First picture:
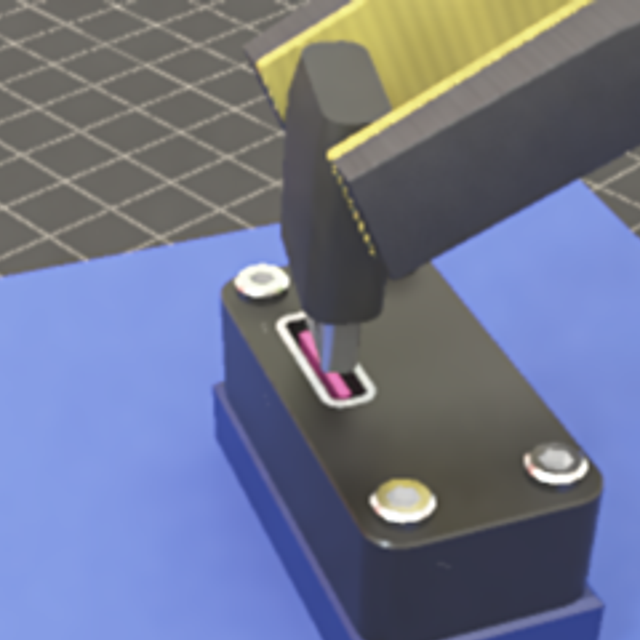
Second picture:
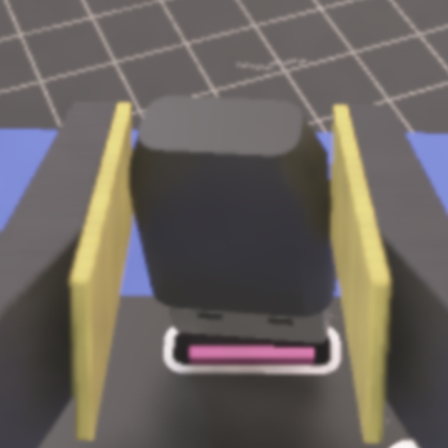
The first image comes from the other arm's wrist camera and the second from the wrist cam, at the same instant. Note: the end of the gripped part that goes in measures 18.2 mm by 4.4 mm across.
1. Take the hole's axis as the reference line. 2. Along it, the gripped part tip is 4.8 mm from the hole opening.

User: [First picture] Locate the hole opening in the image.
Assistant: [324, 357]
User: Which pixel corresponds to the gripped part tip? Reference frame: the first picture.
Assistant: [325, 325]
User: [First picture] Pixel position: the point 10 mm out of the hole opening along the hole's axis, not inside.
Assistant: [325, 288]
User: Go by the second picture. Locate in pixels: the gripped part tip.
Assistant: [251, 322]
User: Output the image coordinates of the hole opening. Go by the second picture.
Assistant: [252, 348]
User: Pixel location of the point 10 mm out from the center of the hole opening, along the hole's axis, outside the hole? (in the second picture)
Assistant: [253, 293]
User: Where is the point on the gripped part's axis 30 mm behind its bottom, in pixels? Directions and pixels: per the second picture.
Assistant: [223, 142]
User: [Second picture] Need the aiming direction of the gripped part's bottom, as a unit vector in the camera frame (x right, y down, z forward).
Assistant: [0.09, 0.77, 0.62]
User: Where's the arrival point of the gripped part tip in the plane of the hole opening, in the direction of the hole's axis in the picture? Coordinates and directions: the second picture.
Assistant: [250, 348]
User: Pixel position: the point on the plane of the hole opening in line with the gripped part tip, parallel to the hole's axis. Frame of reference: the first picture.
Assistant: [325, 358]
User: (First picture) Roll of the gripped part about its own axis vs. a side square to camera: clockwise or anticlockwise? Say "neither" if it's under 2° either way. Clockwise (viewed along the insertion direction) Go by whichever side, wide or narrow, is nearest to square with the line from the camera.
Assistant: Anticlockwise
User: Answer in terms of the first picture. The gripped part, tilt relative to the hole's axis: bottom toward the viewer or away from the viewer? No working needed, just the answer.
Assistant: Away
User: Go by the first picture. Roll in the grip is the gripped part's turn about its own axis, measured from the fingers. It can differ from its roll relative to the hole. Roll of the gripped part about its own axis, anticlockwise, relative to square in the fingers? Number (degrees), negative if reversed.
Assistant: -9
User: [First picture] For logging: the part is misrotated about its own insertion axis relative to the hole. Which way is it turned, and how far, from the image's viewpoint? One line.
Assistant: clockwise 9 degrees
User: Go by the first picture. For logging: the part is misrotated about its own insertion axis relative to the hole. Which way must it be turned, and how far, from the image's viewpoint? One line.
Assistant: counterclockwise 9 degrees
